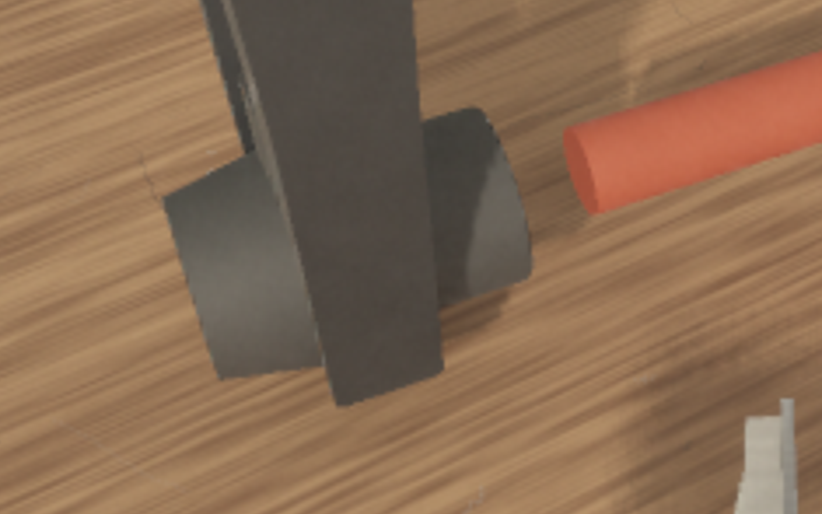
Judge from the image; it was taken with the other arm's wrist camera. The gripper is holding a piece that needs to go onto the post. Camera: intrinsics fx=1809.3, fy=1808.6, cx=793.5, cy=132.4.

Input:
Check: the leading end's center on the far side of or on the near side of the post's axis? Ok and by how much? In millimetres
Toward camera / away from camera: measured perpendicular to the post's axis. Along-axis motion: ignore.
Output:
0.2 mm to the near side
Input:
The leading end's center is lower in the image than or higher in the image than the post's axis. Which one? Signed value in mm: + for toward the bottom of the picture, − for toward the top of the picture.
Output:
-0.4
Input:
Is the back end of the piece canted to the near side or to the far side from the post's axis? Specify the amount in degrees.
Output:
0°
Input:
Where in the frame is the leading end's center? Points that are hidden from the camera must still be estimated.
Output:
(501, 192)
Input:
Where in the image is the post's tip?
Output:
(580, 171)
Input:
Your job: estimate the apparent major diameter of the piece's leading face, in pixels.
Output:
182
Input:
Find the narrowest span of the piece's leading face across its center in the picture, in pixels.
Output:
34
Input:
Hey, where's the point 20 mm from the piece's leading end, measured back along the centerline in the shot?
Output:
(341, 242)
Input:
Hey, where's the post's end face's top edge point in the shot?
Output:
(566, 127)
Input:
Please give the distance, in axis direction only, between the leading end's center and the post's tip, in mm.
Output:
10.2
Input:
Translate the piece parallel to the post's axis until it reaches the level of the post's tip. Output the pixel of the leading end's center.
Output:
(579, 168)
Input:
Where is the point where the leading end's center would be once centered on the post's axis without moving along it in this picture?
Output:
(502, 195)
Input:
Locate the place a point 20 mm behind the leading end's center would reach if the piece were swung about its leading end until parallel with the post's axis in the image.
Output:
(341, 242)
